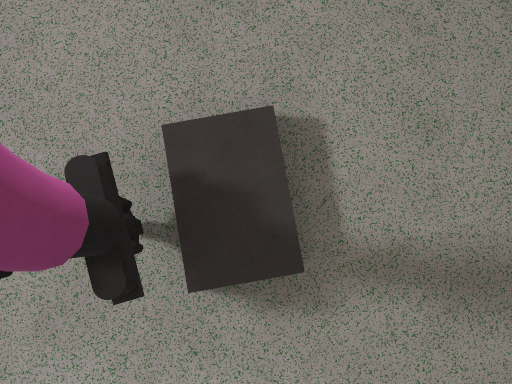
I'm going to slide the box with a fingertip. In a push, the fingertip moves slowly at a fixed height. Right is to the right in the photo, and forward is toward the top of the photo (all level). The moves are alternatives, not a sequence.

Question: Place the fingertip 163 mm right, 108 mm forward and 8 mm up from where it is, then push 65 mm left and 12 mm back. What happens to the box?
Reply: It slides, and turns counterclockwise by about 20° (seen from above).

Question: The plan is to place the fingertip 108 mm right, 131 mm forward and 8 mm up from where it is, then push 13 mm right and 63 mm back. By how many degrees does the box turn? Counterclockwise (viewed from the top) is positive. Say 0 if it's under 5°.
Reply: -14

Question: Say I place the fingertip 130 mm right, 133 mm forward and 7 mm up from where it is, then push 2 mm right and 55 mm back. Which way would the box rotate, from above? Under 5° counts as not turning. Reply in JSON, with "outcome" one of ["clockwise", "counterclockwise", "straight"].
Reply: {"outcome": "clockwise"}

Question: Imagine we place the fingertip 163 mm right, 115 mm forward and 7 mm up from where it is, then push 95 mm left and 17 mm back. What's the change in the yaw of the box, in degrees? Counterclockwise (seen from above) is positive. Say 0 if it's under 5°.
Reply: 34

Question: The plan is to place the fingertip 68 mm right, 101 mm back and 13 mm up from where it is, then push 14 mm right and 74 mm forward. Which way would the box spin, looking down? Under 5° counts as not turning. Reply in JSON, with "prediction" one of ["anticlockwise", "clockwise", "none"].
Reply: {"prediction": "none"}

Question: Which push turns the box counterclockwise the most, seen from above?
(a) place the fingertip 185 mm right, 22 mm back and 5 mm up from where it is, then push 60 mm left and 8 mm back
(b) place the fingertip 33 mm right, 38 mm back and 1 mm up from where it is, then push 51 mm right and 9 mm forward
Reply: (b)
